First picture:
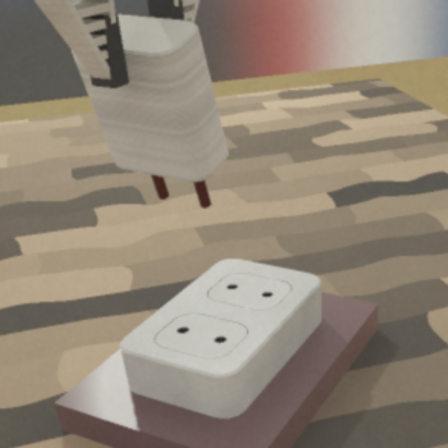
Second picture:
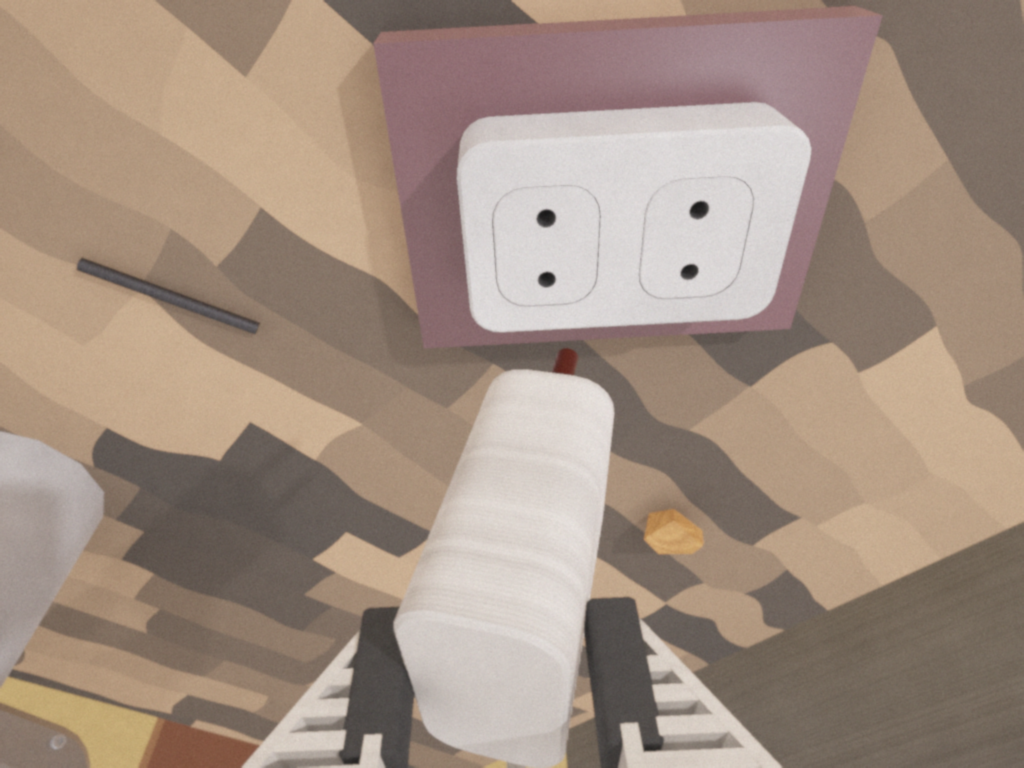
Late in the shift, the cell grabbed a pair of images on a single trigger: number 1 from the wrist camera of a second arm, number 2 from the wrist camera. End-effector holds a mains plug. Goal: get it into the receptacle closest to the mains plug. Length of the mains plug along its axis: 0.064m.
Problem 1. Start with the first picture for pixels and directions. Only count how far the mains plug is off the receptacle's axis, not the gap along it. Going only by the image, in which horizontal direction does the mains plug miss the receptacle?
Rightward
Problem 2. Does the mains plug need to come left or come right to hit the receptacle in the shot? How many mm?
Left, 0.8 mm
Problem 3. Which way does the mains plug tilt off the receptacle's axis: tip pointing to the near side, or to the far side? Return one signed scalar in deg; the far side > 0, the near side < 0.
13.1
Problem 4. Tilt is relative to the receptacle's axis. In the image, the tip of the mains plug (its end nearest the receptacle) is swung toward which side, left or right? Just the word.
right
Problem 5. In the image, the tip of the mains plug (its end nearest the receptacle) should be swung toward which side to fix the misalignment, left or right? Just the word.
left
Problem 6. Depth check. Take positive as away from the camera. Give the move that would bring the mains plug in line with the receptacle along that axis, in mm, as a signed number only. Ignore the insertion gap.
+1.1
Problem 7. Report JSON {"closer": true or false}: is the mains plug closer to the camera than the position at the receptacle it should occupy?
{"closer": true}
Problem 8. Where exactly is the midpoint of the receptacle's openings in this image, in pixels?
x=201, y=334
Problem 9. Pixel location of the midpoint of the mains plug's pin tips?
x=184, y=201
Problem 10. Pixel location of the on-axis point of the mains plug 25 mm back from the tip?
x=166, y=142
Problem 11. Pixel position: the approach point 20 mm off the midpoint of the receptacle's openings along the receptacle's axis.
x=195, y=294
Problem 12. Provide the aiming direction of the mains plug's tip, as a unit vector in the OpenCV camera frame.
[0.12, 0.64, 0.76]
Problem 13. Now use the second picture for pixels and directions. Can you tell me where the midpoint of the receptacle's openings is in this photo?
x=546, y=250
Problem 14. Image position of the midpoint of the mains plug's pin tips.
x=566, y=391
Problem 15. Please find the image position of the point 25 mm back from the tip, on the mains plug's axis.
x=542, y=482
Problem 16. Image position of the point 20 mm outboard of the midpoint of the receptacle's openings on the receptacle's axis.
x=552, y=286
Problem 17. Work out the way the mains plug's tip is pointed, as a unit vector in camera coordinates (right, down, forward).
[0.23, -0.64, 0.73]
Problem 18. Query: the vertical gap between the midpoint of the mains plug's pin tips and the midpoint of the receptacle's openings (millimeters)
60.5
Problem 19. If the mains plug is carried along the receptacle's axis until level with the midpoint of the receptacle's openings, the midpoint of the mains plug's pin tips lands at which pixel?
x=545, y=254
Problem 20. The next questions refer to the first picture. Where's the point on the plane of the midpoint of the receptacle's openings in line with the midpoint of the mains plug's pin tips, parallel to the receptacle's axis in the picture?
x=203, y=336
